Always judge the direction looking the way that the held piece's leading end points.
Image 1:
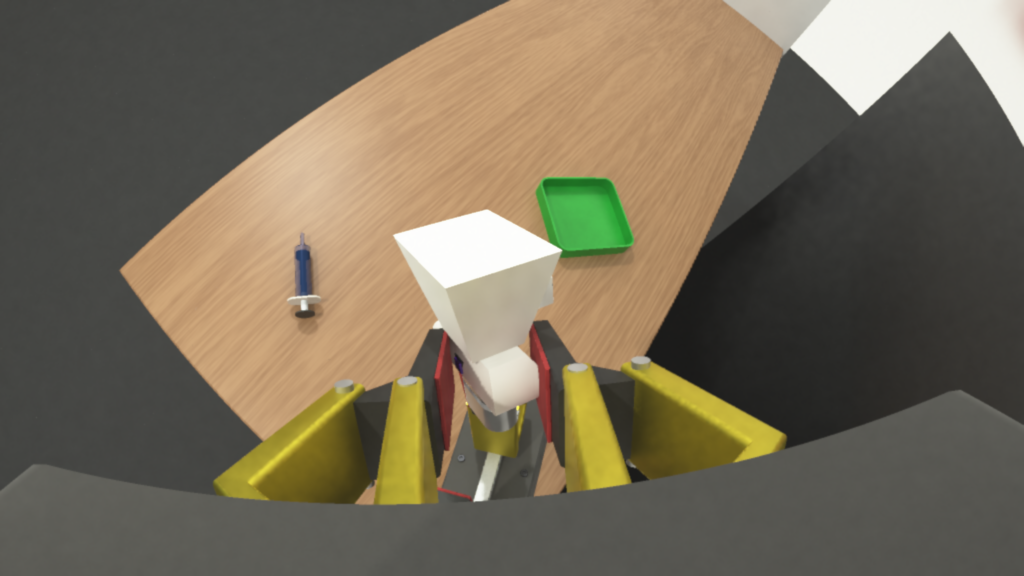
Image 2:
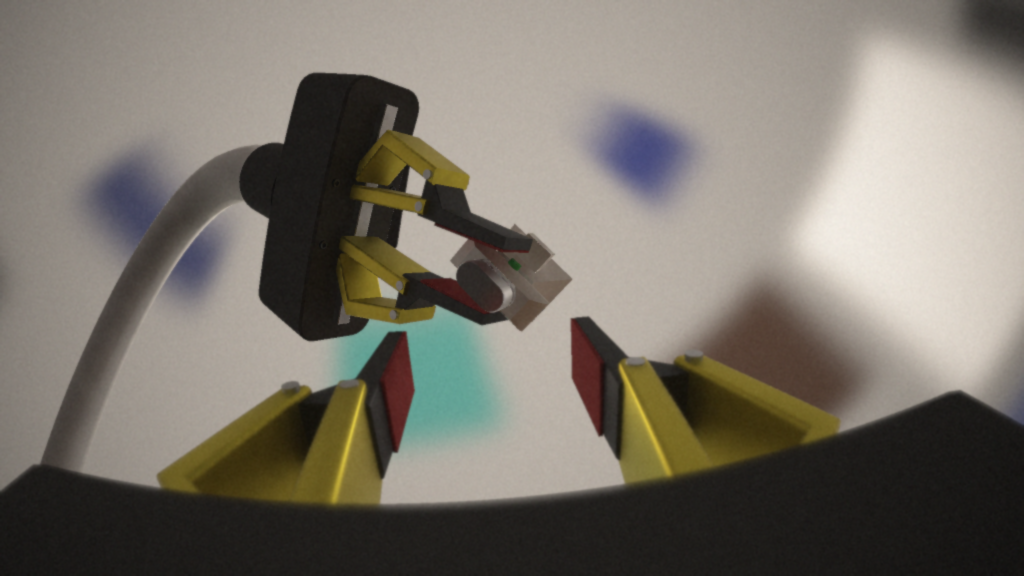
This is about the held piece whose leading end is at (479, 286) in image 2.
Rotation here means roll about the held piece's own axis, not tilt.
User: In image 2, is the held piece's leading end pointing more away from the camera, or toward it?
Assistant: toward
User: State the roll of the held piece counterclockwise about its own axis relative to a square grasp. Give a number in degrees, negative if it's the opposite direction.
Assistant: 25
